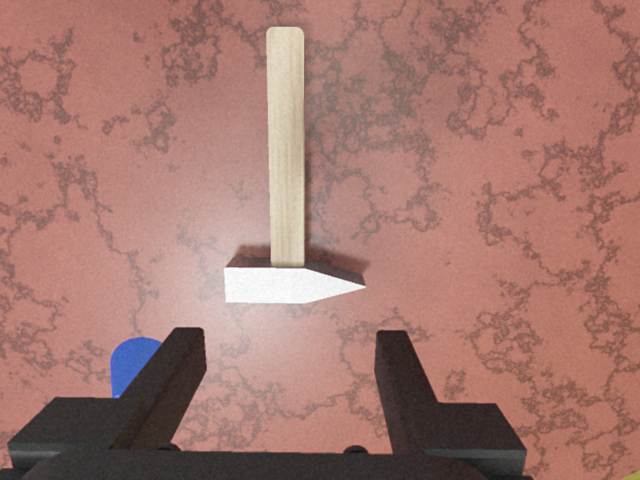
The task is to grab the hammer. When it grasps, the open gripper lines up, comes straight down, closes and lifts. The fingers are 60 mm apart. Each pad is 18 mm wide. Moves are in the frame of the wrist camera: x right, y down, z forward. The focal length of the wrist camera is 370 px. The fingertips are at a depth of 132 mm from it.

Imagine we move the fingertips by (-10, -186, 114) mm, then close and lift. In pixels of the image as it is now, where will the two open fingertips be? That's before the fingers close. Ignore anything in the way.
(244, 18) and (334, 19)

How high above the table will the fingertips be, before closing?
8 mm

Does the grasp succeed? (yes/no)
no
